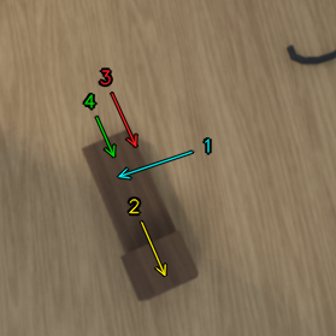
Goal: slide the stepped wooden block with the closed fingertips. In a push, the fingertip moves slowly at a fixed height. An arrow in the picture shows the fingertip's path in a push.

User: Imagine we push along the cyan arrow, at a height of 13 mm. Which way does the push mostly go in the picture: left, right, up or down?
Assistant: left

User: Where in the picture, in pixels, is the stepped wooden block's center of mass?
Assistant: (146, 230)

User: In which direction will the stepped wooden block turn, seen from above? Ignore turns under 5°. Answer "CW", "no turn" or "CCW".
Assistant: CCW
